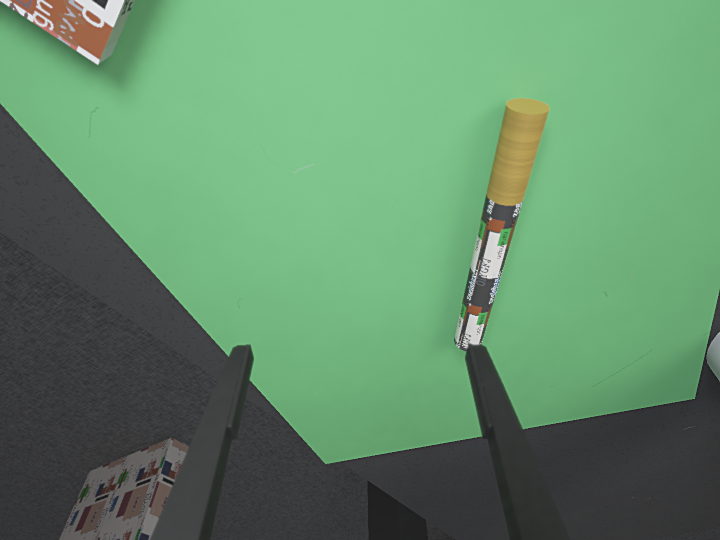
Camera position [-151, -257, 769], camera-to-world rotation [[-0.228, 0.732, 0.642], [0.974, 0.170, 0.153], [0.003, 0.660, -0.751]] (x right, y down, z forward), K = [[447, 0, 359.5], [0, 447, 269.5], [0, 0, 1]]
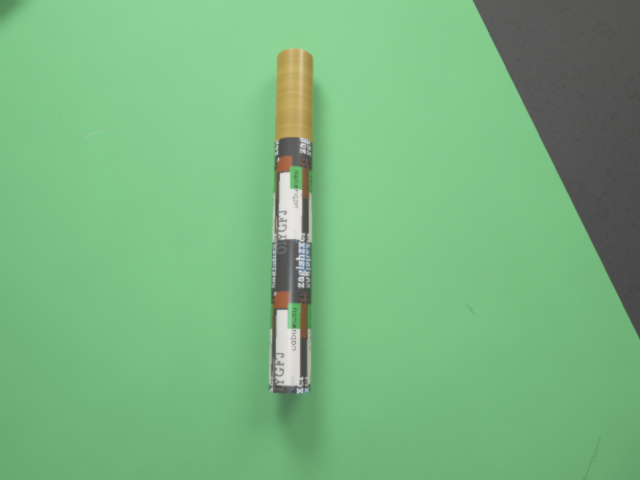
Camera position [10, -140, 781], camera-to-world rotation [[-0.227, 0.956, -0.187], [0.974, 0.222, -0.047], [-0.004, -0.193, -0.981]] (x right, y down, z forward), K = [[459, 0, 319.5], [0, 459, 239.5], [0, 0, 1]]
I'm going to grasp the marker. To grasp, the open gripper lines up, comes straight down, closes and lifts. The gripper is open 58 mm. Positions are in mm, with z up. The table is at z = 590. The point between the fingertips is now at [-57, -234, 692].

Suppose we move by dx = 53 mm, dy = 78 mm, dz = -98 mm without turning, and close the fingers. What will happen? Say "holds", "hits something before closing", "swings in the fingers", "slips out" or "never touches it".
holds

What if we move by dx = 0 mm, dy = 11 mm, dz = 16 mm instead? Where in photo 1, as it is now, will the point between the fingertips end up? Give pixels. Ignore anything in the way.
[403, 407]

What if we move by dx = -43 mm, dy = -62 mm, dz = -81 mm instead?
[202, 41]

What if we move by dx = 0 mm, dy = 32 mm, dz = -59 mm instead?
[440, 239]

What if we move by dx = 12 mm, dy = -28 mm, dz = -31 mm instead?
[269, 287]

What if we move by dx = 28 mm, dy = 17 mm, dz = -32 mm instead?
[386, 336]

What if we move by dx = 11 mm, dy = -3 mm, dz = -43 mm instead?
[343, 271]

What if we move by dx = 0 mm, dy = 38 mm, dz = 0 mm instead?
[490, 369]

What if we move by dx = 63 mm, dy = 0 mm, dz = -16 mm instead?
[322, 416]
